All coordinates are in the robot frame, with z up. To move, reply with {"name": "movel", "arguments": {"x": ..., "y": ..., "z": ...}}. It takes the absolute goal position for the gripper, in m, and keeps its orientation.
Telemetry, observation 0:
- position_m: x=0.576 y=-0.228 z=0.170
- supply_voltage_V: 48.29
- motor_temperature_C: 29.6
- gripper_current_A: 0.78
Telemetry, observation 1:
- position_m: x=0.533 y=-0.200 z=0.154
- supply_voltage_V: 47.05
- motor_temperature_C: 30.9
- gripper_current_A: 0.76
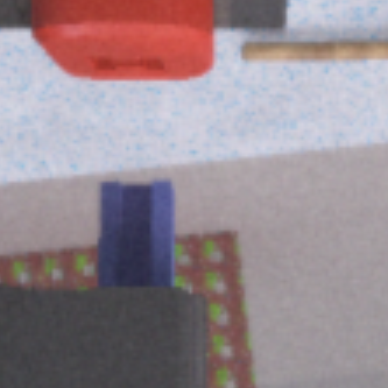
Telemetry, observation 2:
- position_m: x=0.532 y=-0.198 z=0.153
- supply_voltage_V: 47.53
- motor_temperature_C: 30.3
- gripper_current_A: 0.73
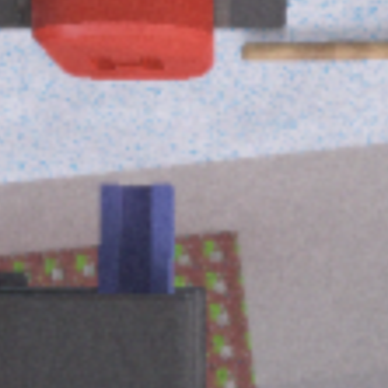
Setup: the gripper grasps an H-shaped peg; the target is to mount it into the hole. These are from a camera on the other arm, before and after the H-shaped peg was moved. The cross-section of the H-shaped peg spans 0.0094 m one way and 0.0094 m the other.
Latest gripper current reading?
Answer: 0.73 A
